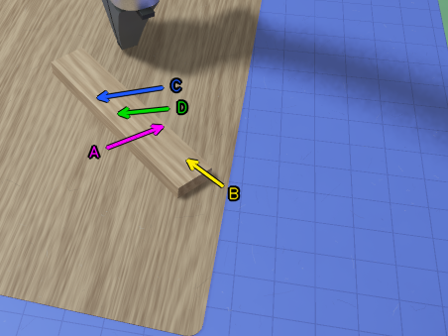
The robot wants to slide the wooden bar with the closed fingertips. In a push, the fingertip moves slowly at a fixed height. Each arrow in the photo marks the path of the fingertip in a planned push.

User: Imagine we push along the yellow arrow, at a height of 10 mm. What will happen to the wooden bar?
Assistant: It slides along with almost no turn.
